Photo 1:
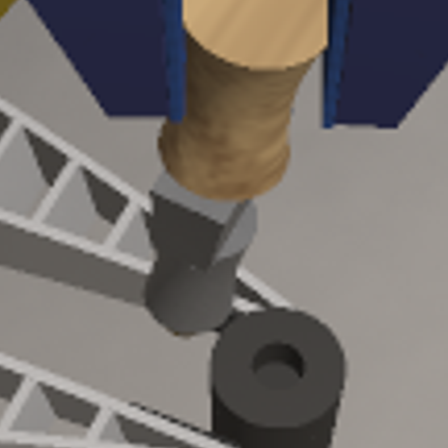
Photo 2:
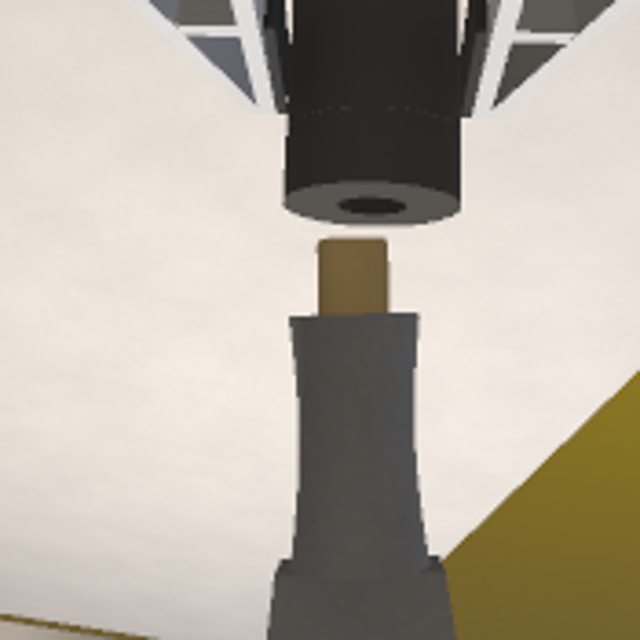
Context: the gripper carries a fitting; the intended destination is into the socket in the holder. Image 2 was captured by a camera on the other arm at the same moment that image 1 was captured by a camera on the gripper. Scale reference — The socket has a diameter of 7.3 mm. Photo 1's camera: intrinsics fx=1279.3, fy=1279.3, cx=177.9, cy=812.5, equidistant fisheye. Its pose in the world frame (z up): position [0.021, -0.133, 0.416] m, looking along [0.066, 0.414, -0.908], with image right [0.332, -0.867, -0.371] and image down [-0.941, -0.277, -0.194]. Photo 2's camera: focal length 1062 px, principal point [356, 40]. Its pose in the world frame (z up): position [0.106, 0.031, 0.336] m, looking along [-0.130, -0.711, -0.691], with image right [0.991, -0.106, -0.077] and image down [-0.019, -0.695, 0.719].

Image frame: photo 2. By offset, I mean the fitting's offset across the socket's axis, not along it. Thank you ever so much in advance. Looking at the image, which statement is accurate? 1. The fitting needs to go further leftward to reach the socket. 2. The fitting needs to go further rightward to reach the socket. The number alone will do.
2

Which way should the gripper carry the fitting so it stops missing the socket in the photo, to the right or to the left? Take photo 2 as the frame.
It should carry it to the right.

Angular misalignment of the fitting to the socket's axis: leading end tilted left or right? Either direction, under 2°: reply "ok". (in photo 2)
Left

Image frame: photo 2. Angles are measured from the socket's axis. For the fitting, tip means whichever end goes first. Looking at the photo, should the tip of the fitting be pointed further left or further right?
It should be pointed further right.

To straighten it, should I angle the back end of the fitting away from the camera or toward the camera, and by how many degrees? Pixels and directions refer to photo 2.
Toward the camera, 7 degrees

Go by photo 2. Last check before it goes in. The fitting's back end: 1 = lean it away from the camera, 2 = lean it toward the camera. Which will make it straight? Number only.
2

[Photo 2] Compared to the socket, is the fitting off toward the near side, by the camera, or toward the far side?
Toward the near side, 13.2 mm.

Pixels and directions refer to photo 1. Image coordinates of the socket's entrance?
[278, 366]

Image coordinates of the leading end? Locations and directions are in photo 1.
[183, 317]

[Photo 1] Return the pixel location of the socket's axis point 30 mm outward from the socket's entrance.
[288, 258]

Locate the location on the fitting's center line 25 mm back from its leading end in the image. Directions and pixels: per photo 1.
[206, 222]

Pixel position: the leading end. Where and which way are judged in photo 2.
[352, 239]

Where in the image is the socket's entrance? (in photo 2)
[371, 206]

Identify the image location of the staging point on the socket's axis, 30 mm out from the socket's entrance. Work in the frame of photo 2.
[365, 525]

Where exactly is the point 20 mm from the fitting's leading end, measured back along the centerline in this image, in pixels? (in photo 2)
[357, 480]

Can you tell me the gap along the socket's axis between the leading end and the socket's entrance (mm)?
6.4

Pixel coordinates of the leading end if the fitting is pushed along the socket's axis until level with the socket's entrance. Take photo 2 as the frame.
[354, 170]

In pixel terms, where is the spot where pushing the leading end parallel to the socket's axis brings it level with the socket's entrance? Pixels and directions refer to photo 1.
[185, 338]
